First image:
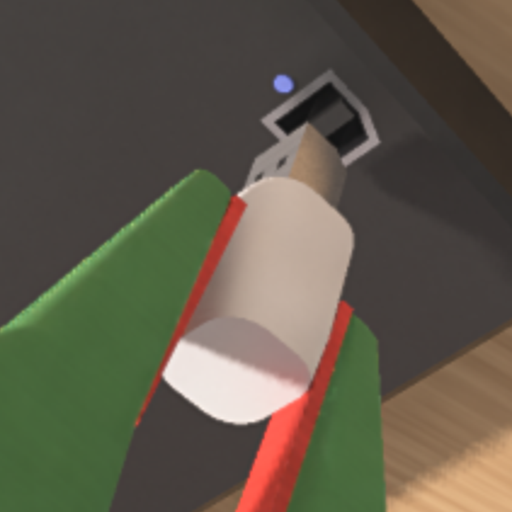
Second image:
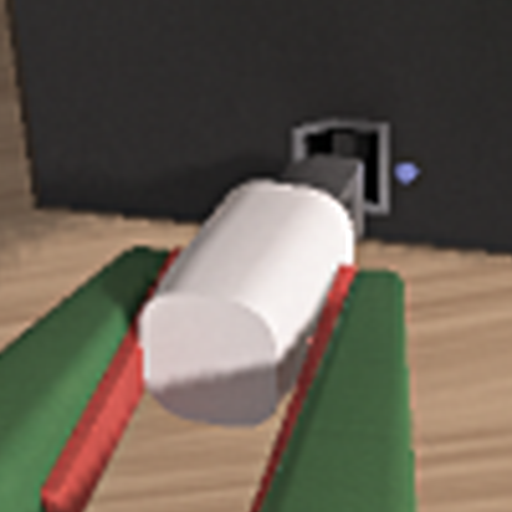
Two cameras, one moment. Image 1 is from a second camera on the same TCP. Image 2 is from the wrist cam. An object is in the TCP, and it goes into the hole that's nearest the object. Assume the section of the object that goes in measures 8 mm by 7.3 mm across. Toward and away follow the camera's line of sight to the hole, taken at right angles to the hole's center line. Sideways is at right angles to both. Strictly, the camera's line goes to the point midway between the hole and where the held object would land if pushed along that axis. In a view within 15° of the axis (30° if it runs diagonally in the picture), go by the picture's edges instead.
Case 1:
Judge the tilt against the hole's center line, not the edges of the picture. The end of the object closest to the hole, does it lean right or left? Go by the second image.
It leans right.
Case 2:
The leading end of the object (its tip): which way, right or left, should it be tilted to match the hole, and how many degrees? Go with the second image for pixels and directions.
Left, 7°
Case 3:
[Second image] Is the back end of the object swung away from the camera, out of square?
No
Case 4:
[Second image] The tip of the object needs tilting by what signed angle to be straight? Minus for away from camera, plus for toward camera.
+2°
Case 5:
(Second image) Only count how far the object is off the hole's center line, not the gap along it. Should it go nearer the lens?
No
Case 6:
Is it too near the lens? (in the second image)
Yes
